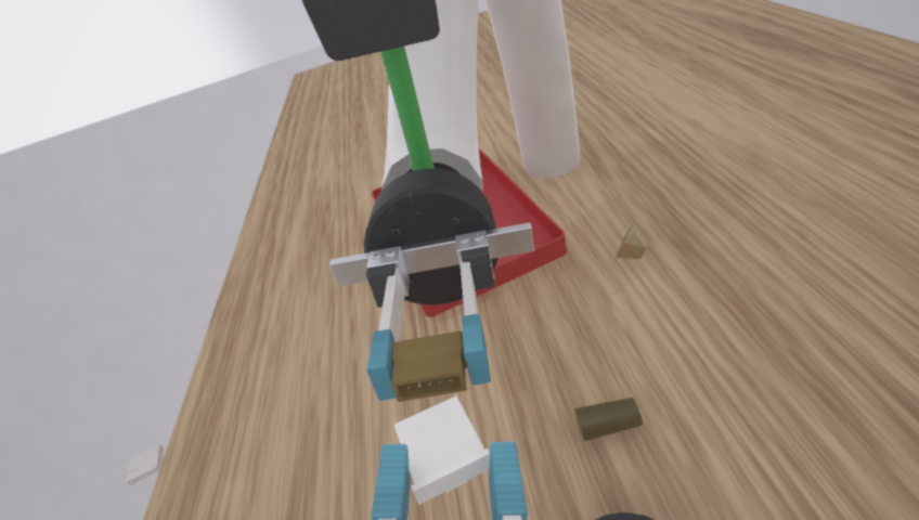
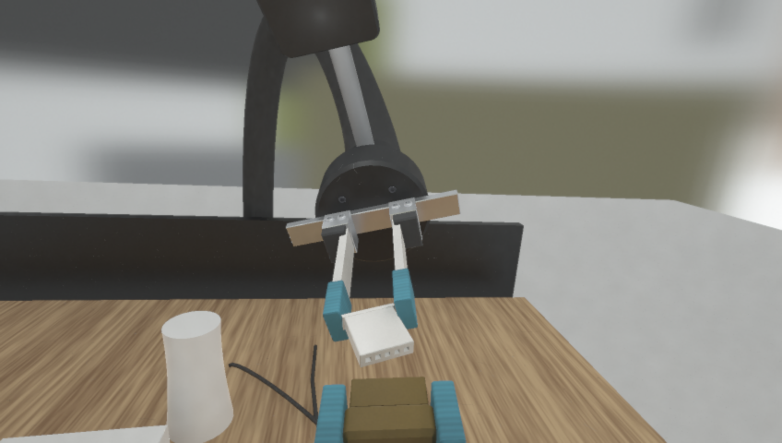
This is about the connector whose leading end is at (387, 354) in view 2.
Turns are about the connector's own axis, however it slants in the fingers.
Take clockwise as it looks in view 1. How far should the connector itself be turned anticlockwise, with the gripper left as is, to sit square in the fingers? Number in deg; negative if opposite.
-12.7
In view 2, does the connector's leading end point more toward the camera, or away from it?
Toward
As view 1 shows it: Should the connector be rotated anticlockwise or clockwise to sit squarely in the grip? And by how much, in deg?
Clockwise, 12.7°
